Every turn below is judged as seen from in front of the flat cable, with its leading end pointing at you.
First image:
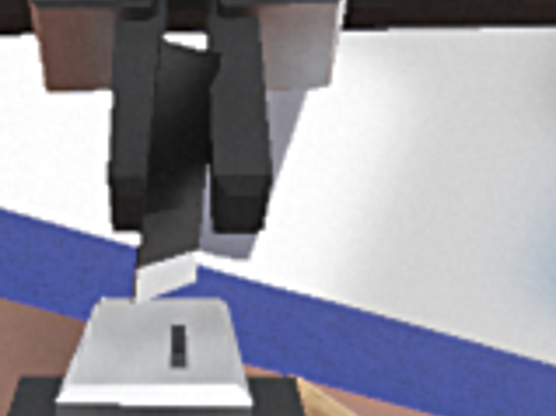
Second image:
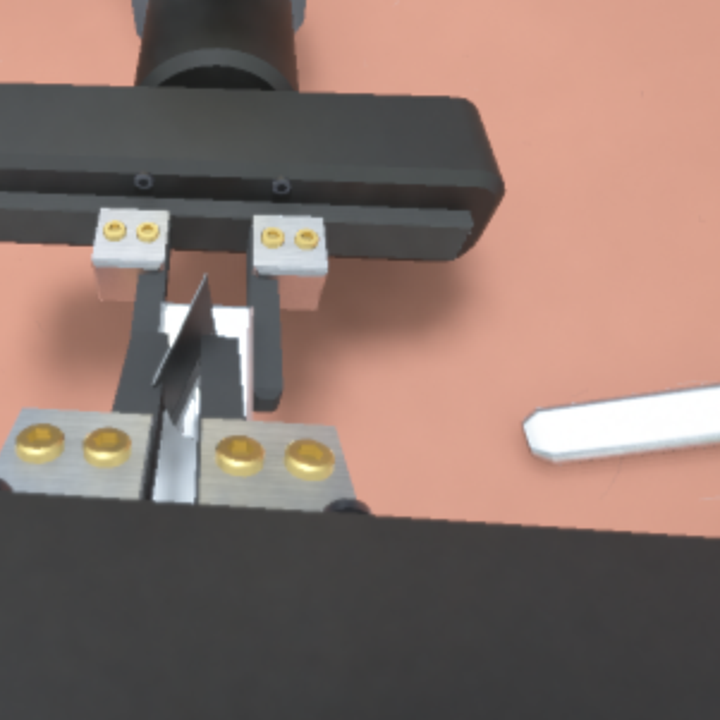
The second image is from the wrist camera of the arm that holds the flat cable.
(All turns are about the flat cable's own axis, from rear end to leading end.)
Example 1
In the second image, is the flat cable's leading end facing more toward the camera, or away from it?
away
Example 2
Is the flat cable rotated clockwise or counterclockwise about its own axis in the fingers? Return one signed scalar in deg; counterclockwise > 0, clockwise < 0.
21
